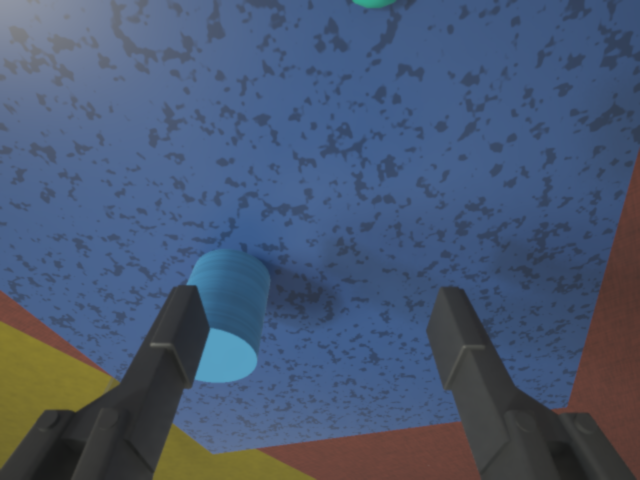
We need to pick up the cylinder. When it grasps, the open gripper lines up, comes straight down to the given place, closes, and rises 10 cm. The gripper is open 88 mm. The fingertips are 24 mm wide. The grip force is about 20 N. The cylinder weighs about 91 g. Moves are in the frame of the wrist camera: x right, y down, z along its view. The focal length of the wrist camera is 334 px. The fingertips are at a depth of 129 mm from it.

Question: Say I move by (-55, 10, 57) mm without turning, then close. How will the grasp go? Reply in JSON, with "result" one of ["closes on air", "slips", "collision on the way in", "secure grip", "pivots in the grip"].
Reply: {"result": "secure grip"}

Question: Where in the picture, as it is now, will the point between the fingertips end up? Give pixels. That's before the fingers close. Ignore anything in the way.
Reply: (220, 305)

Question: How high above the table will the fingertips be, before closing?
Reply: 28 mm

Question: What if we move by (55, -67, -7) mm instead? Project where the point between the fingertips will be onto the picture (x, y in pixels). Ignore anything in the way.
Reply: (469, 129)

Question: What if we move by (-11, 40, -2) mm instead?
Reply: (288, 414)

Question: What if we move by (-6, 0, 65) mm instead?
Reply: (308, 285)

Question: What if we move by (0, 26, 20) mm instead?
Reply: (318, 357)
